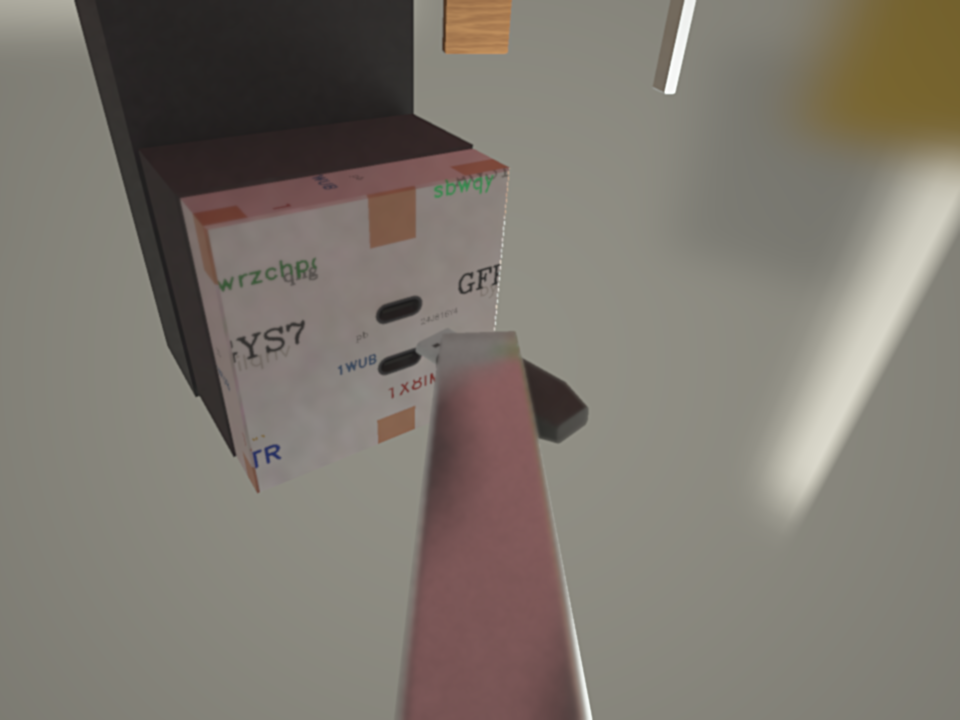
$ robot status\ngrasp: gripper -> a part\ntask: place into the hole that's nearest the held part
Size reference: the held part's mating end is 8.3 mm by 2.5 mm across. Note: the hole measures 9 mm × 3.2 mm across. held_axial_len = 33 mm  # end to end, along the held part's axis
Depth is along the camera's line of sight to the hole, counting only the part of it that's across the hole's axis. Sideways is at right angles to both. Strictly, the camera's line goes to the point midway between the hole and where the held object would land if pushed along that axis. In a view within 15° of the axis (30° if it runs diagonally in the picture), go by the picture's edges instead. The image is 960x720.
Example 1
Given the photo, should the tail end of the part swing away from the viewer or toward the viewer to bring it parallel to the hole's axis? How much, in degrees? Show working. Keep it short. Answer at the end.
If it were straight, the part would be seen about 46° from end-on
It's seen about 48° from end-on
Its tail end leans 48 - 46 = 2° away from the viewer, so its tip points toward the viewer
=> Toward, 2°

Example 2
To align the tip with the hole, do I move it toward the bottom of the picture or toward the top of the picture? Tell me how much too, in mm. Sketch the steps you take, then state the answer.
Tip at [432, 340], hole at [399, 309]
Gap along the axis ≈ 12.0 mm
Pushed straight in, it lands at [399, 309]
Its miss has a component of 0.3 px toward the top of the picture
Scale that way ≈ 5.18 px/mm
Offset = 0.3 / 5.18 = 0.1 mm
=> Down, 0.1 mm

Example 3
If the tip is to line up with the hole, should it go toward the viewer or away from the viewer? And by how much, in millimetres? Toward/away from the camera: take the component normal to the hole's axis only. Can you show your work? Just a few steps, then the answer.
Tip at [432, 340], hole at [399, 309]
Gap along the axis ≈ 12.0 mm
Pushed straight in, it lands at [399, 309]
Its miss has a component of 0.1 px away from the viewer
Scale that way ≈ 3.88 px/mm
Offset = 0.1 / 3.88 = 0.0 mm
=> 0.0 mm

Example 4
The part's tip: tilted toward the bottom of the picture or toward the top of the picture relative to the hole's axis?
Down

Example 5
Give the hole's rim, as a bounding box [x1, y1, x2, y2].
[378, 298, 419, 321]

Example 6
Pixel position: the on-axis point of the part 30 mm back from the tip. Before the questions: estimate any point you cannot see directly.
[557, 415]

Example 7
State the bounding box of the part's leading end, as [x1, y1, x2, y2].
[414, 327, 450, 352]

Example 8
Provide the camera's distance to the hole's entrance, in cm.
12.7 cm

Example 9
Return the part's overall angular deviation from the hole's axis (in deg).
8°
